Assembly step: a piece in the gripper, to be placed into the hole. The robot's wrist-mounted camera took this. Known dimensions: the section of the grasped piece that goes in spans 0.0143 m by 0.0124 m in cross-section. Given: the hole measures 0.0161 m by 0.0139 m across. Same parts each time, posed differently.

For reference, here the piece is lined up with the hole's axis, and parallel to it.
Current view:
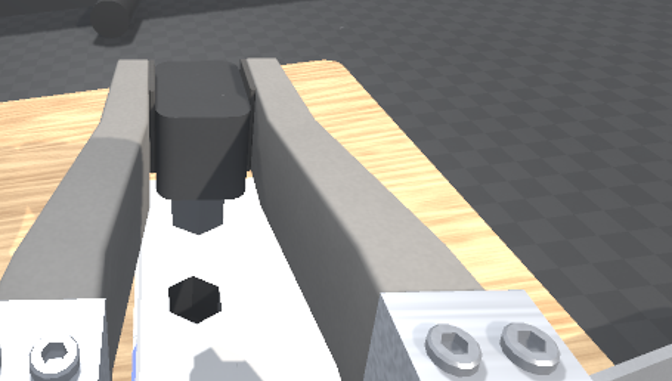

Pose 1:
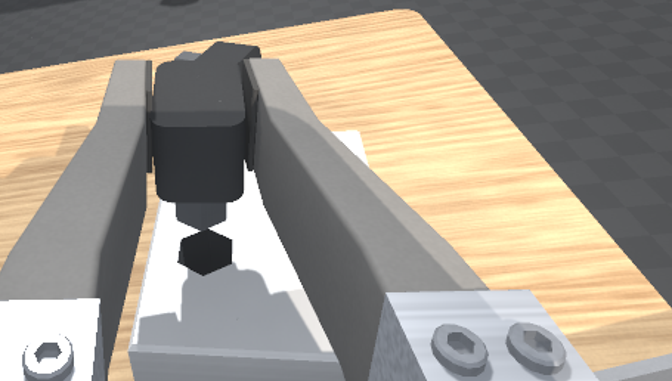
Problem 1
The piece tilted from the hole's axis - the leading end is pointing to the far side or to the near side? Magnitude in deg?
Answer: far side, 2°

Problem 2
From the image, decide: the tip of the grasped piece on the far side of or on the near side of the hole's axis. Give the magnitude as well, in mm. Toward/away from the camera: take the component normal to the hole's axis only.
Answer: far side, 1.6 mm

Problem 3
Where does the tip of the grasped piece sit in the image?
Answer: (201, 210)

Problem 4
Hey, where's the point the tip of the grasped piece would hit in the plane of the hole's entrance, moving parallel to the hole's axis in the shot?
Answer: (205, 246)

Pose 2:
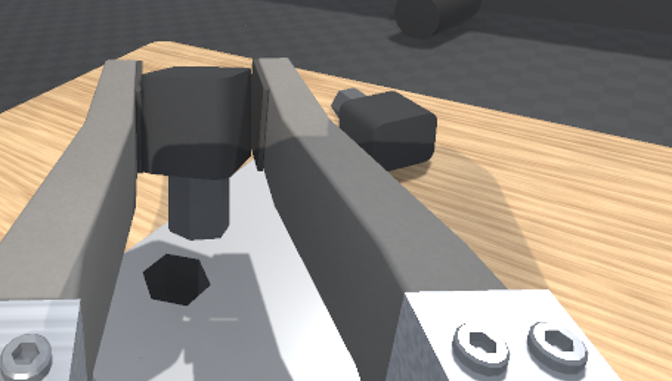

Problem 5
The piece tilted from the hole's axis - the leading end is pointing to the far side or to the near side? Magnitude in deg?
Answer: near side, 21°

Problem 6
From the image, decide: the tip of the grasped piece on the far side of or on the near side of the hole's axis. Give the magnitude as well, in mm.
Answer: far side, 5.0 mm

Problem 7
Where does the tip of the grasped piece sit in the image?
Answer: (199, 229)

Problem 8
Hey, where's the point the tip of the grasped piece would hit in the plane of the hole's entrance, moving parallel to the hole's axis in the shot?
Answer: (198, 262)

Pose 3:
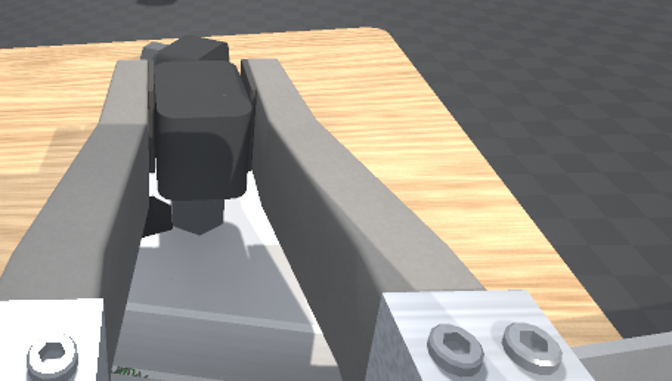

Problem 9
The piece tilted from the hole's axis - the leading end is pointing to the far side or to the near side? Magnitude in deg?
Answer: 0°

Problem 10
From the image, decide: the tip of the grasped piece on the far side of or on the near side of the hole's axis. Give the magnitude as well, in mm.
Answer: near side, 2.4 mm

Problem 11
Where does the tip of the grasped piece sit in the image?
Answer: (196, 216)

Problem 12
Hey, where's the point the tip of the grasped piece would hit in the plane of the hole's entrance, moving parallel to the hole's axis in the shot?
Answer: (196, 222)
